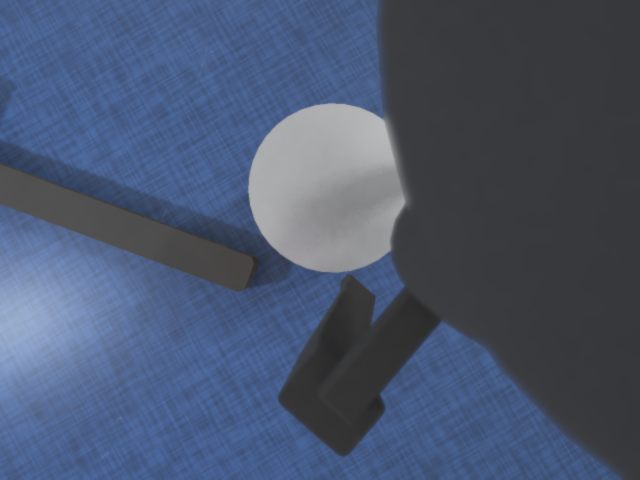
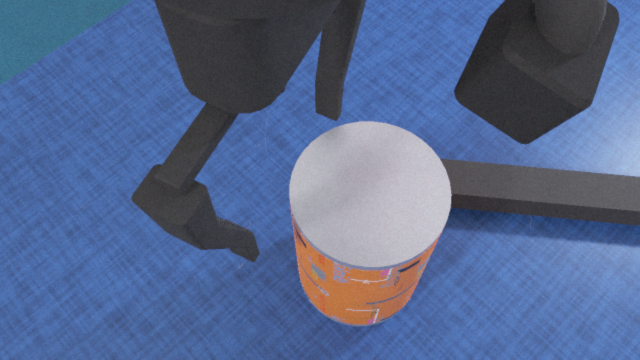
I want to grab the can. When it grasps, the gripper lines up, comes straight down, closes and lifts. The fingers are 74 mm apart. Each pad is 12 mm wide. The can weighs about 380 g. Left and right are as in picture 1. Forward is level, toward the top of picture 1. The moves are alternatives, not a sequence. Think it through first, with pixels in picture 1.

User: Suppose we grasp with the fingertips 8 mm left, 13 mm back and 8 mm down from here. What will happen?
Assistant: Open fingertips: (339, 309) and (448, 183)
Their height above the table: 106 mm
Way in: clear.
The fingers overlap it by 4 mm from their tips.
They only catch its edge, so the first finger pushes it aside.
Answer: A finger catches its edge, and pushes it aside.

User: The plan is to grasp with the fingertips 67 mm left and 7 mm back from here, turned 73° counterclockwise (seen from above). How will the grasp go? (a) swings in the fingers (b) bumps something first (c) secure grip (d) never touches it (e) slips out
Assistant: Open fingertips: (212, 157) and (303, 306)
Their height above the table: 114 mm
Way in: clear.
Between the pads: nothing. They close 4 mm short of it.
Answer: d
